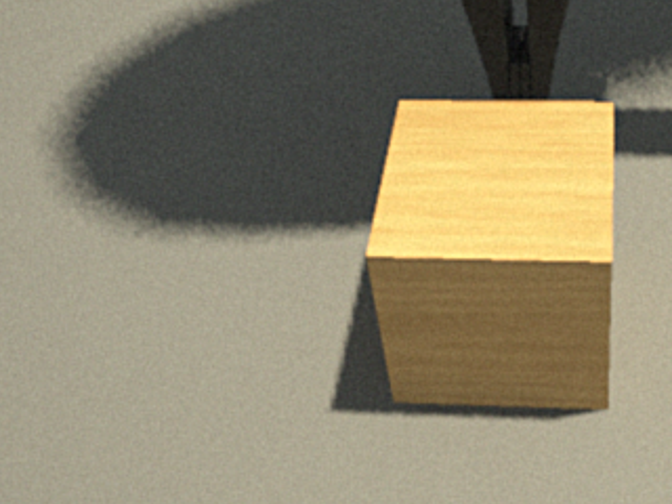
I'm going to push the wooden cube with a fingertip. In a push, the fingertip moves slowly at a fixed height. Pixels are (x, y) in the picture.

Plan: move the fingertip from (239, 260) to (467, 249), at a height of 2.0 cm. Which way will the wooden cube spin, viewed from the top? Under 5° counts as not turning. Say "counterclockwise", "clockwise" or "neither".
neither
